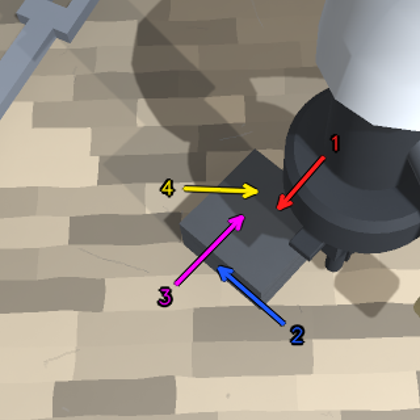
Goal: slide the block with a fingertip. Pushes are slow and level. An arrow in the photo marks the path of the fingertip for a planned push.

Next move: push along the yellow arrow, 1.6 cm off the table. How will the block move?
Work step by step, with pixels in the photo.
The push goes from (185, 188) to (255, 191).
In the photo, it goes mostly right.
The center of mass is at (257, 229).
The push's line passes above the center of mass.
Pushing right, above the center of mass, turns it clockwise.
Answer: It slides, and turns clockwise by about 20° (seen from above).
